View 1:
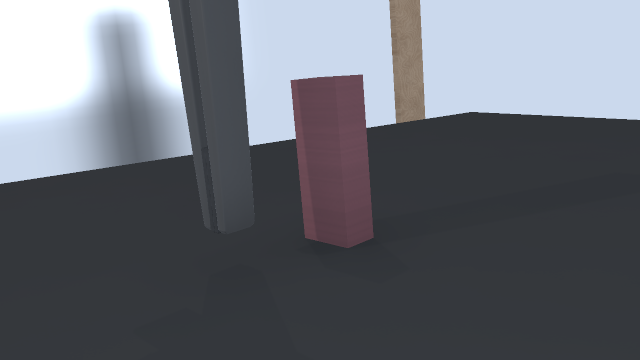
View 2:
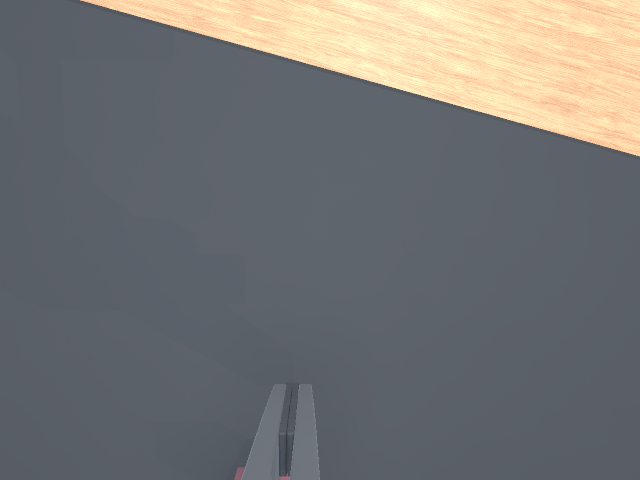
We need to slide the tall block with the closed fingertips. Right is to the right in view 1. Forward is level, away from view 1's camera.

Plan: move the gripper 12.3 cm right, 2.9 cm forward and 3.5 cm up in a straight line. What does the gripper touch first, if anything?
The tall block
